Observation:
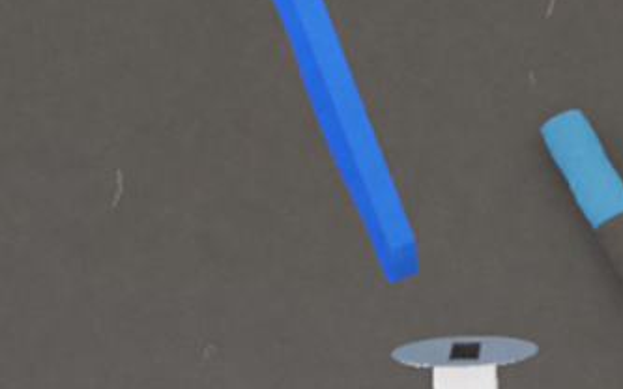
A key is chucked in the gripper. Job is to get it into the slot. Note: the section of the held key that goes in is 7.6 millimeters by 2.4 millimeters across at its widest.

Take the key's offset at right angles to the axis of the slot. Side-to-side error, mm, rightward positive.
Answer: -5.4 mm

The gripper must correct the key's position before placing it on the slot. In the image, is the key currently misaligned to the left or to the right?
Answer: To the left

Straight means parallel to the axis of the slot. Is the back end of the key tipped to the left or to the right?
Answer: left

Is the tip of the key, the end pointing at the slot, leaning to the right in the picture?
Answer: Yes

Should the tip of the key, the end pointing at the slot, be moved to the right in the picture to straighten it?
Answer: No

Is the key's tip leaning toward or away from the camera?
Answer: It's leaning toward the camera.
